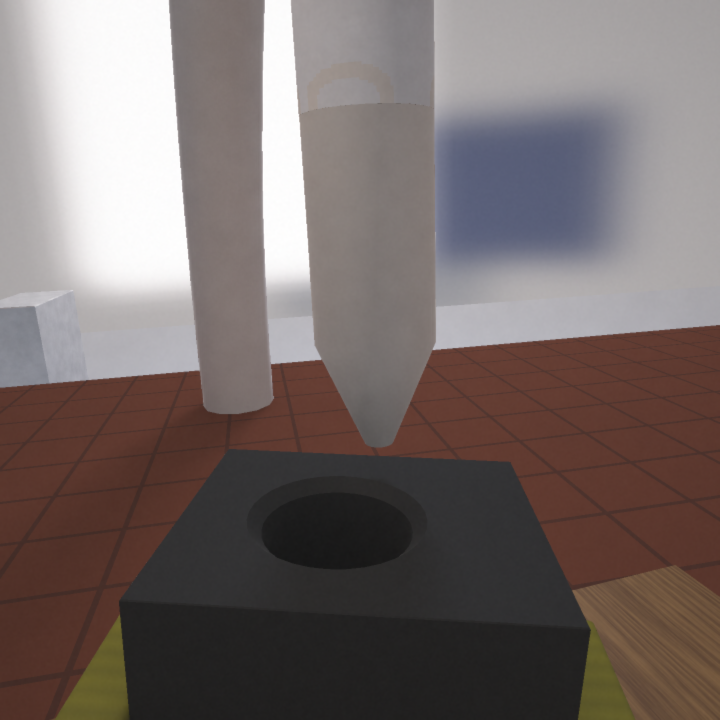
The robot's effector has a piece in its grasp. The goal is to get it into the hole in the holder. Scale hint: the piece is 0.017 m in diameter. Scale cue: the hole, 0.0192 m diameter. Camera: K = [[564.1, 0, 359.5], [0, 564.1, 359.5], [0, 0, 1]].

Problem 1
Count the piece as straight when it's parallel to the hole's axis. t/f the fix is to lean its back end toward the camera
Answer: false
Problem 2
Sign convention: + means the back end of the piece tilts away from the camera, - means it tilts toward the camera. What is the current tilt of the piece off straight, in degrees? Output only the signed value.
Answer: -2
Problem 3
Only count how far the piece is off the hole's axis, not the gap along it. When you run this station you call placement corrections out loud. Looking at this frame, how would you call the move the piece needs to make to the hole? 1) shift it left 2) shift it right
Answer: 1
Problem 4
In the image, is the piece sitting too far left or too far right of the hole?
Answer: Right
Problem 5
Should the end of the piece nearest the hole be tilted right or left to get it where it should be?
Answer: left
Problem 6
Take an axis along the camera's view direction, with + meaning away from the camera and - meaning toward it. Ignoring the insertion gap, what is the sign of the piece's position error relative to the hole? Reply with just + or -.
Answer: +
